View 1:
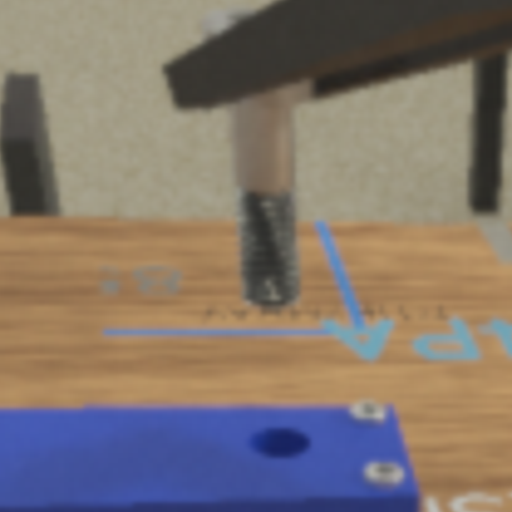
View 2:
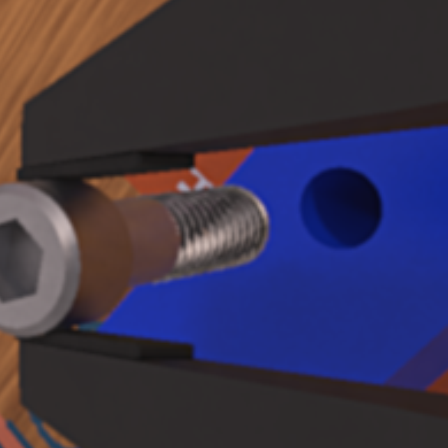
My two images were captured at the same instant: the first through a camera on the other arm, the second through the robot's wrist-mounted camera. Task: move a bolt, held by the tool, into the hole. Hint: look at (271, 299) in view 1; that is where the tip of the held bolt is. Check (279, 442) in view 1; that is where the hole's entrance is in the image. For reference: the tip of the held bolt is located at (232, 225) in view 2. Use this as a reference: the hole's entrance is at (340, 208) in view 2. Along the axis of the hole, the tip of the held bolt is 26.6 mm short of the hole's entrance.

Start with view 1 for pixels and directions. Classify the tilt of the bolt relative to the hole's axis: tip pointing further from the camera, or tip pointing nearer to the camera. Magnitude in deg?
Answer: 0 degrees

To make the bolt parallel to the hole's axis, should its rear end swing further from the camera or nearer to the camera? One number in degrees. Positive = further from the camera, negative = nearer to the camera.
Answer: 0

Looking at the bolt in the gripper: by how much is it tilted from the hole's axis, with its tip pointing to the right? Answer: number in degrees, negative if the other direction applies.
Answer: 0

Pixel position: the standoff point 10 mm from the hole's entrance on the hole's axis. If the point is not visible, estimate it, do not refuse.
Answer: (276, 391)

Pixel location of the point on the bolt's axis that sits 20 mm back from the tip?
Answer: (264, 174)

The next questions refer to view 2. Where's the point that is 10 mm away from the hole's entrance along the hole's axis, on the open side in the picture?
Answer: (302, 214)

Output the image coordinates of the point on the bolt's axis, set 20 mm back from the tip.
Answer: (135, 241)

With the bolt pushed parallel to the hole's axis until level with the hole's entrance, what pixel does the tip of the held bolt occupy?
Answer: (340, 208)

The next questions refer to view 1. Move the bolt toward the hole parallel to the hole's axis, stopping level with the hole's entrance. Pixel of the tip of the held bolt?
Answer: (279, 442)
